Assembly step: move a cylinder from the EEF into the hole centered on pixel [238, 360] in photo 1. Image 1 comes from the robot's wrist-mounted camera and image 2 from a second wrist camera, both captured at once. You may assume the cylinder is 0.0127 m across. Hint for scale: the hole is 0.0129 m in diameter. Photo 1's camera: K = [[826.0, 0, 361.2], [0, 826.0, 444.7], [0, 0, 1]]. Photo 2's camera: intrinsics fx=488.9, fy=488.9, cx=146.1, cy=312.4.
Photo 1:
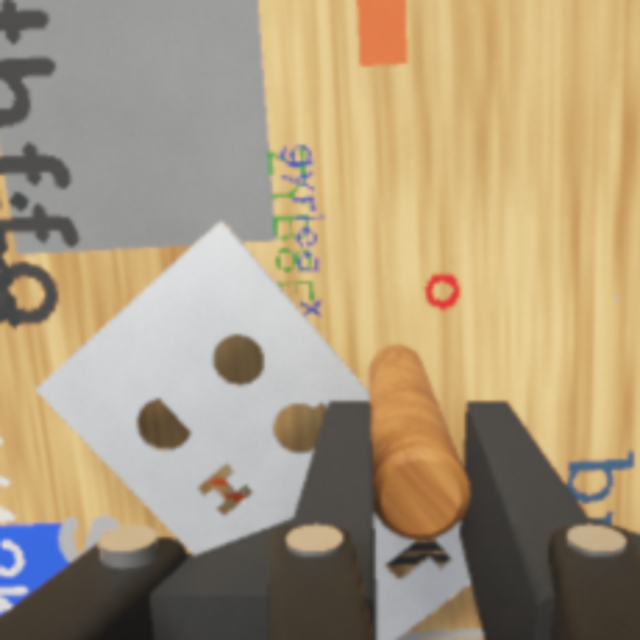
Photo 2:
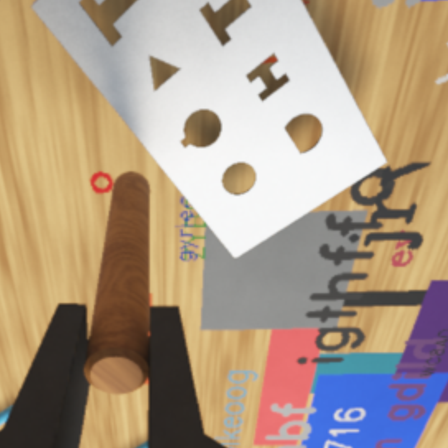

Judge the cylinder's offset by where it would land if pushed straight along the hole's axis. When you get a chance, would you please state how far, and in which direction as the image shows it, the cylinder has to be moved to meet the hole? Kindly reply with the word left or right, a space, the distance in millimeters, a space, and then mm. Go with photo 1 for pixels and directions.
left 38.1 mm

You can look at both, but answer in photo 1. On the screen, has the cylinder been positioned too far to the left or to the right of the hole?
It has been positioned too far to the right.
